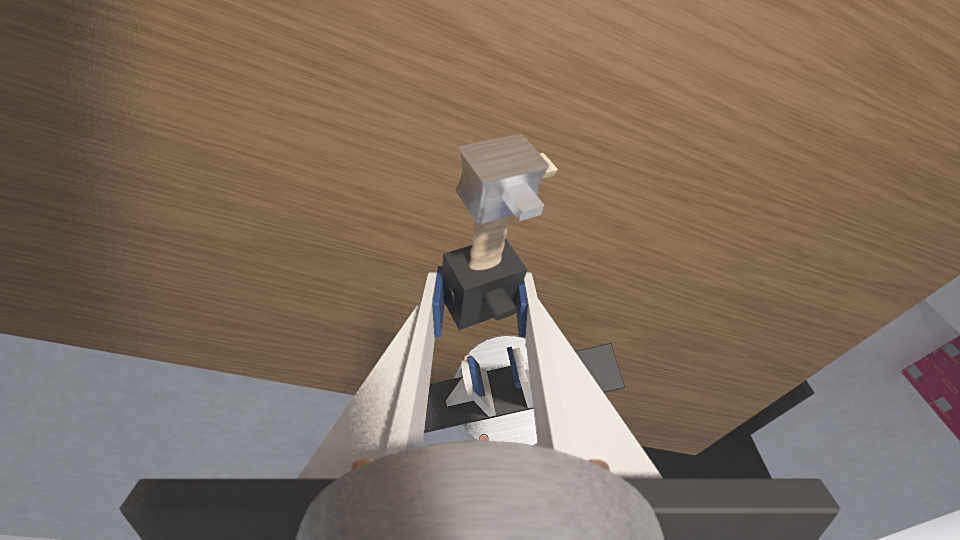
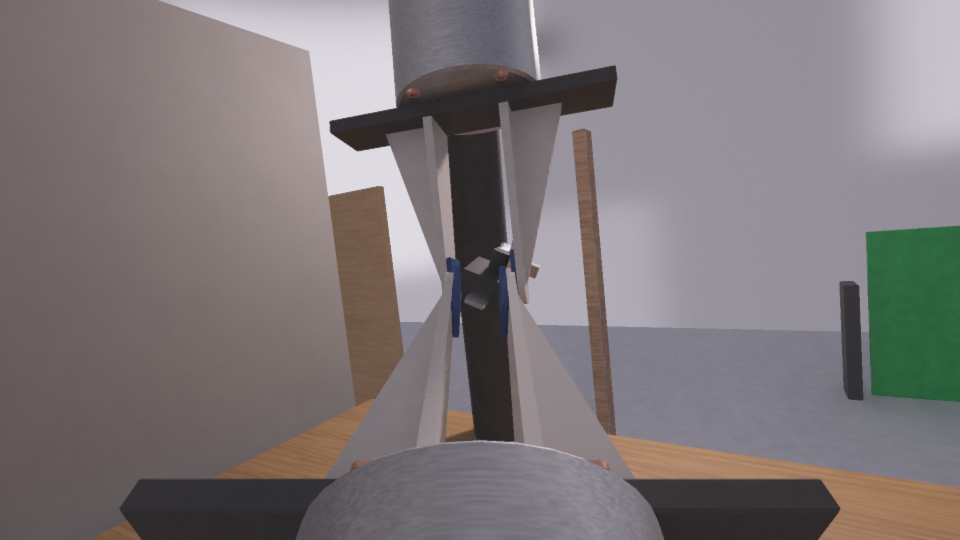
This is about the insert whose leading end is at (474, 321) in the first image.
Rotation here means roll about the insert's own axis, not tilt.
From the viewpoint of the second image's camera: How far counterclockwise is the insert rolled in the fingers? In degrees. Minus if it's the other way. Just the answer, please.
-27
